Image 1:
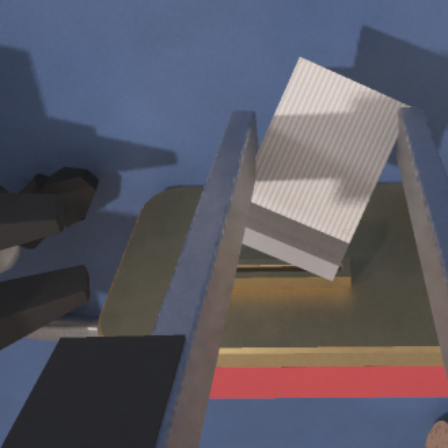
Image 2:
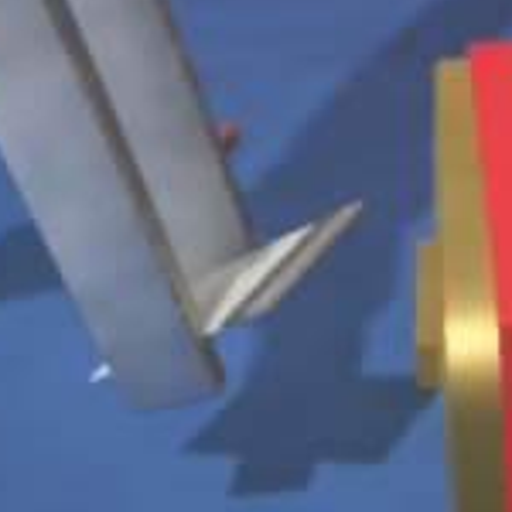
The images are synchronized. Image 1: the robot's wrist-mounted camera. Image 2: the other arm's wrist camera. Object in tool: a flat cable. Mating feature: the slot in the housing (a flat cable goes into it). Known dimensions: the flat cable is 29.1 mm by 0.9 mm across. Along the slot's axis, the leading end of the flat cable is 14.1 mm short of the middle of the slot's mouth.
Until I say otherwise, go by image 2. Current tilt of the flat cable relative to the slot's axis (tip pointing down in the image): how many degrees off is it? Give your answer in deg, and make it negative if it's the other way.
-13

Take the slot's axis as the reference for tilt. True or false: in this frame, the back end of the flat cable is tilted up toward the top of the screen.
False

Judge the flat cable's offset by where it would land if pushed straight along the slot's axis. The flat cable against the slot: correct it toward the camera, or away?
away

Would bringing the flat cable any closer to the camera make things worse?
Yes

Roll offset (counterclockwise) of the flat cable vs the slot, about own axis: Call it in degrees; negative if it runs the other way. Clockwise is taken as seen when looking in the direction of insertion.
-1

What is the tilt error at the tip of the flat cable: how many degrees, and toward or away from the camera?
37° toward the camera

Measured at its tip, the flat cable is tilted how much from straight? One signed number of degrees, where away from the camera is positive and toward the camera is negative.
-37°

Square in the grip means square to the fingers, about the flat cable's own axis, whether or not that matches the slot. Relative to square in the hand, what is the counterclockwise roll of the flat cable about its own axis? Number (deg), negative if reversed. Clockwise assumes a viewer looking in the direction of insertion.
5
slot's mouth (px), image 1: [285, 268]
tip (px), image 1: [277, 257]
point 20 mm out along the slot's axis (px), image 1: [279, 211]
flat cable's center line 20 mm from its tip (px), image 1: [311, 182]
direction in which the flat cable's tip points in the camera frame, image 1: [-0.41, 0.91, 0.05]
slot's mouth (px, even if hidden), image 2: [418, 306]
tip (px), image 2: [316, 252]
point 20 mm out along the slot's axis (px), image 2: [287, 314]
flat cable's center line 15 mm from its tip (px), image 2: [252, 280]
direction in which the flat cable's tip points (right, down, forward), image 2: [0.75, -0.19, -0.64]
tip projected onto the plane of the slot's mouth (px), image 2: [413, 246]
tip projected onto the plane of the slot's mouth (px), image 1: [281, 297]

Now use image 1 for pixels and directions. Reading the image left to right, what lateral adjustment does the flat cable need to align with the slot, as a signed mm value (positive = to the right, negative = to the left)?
+2 mm

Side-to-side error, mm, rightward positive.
-2 mm
